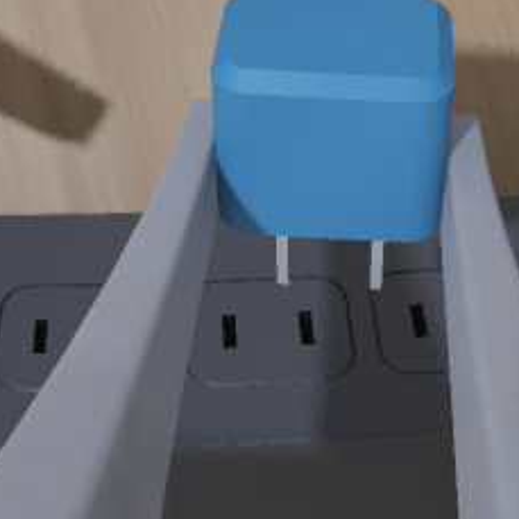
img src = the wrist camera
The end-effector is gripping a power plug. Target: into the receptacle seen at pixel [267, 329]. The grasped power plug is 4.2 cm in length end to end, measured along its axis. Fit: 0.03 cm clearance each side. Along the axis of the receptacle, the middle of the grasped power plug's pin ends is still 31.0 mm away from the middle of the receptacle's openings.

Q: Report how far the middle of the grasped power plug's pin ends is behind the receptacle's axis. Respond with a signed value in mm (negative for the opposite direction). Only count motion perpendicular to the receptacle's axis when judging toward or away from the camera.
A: -13.0
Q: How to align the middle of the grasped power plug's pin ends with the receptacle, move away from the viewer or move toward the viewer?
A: Away
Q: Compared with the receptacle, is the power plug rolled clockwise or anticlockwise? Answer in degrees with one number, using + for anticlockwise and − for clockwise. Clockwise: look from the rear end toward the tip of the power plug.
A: -8
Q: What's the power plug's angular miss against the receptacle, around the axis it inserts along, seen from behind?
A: 8 degrees clockwise
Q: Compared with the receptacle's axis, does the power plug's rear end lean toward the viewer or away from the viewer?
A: Away
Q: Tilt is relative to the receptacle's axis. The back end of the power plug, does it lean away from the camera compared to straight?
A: Yes
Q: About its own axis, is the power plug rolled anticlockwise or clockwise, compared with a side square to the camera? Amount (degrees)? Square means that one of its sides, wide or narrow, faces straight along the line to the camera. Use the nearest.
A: 2 degrees clockwise
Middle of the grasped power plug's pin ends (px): (330, 271)
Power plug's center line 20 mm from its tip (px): (332, 165)
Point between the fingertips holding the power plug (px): (333, 144)
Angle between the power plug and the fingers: 77 degrees
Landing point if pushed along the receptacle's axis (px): (327, 394)
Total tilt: 3 degrees
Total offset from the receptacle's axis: 16.1 mm
